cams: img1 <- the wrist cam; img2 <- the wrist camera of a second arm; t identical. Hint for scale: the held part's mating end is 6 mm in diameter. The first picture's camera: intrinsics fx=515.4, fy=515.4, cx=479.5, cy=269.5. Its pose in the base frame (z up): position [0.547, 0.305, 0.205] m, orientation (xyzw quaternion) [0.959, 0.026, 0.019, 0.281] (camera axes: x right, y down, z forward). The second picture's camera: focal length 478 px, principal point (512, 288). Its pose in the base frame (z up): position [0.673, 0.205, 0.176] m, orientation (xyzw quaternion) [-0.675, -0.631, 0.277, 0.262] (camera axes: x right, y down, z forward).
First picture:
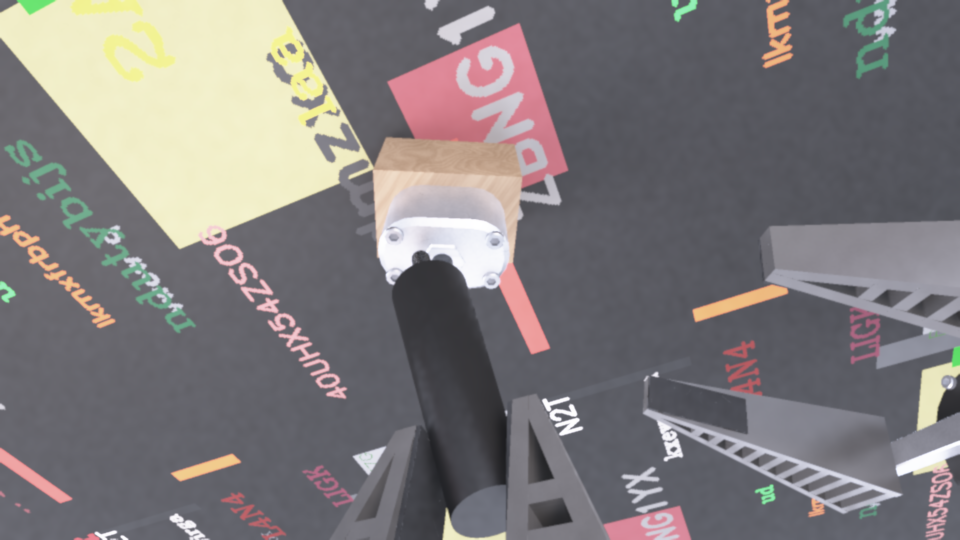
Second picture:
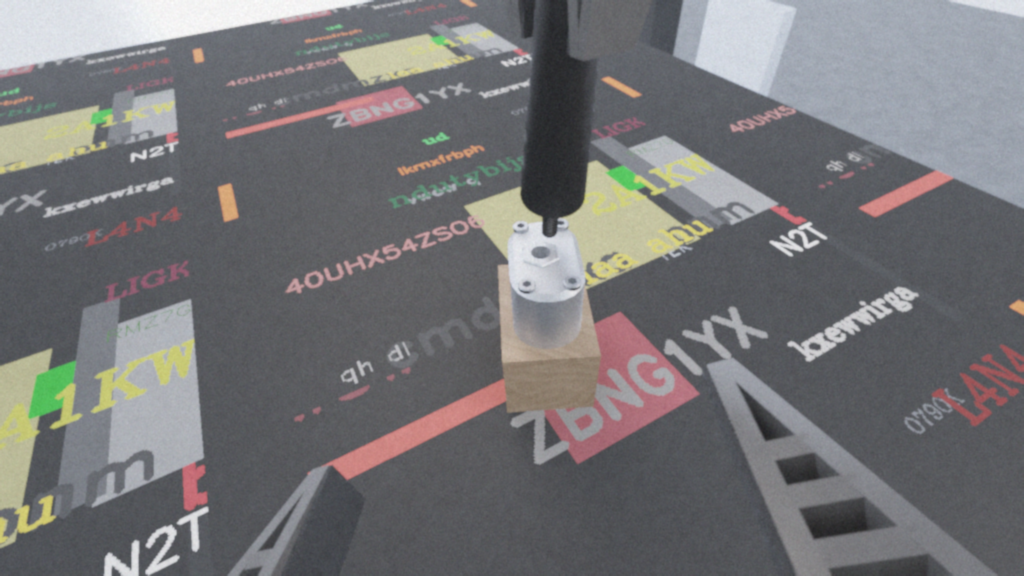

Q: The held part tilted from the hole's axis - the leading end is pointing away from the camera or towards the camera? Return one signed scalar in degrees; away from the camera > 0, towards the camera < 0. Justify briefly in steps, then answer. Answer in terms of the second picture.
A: If it were straight, the held part would be seen about 51° from end-on
It's seen about 39° from end-on
Its back end leans 51 - 39 = 12° towards the camera, so its leading end points away from the camera
Final answer: 12
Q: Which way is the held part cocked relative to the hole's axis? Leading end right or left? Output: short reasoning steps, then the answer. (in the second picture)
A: Leading end at (549, 232)
50 mm back along its center line: (559, 116)
If it were straight, that would be at (551, 96)
The difference has a component of 8.1 px right
At about 3.55 px/mm, that's 8.1 / 3.55 = 2.3 mm
Its back end leans asin(2.3 / 50) = 3° that way, so its leading end points left
Final answer: left
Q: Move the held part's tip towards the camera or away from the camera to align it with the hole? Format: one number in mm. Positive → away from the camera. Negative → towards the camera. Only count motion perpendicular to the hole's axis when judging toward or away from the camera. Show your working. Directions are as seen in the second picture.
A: The second picture: leading end at (549, 232), hole at (540, 252)
The first picture: leading end at (420, 257), hole at (442, 263)
Let g be the gap along the axis, d the offset away from the second picture's camera, and s the offset to the right in the second picture
s ≈ 3.0 mm
In the second picture it looks 7.3 mm out along the axis: 0.75 g + 0.66 d - 0.01 s = 7.3
In the first picture it looks -7.0 mm across the axis (right is positive): -1.0 d + 0.06 s = -7.0
Solving: g = 3.5 mm, d = 7.2 mm
Final answer: -7.2
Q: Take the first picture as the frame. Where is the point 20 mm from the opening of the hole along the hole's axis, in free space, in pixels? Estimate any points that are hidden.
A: (439, 299)
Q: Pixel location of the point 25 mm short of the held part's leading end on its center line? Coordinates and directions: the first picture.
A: (433, 303)
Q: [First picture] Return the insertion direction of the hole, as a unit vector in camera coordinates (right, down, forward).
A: [-0.02, -0.54, 0.84]
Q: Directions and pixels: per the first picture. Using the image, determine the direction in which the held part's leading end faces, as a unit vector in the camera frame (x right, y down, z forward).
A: [-0.23, -0.52, 0.82]
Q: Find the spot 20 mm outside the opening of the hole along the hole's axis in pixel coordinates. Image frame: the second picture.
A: (540, 206)
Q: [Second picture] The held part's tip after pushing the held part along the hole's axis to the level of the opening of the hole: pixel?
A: (549, 239)
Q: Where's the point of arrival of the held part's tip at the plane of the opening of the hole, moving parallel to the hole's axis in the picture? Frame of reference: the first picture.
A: (421, 252)
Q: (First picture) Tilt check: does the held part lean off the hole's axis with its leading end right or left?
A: left
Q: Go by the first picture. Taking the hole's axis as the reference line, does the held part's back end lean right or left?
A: right
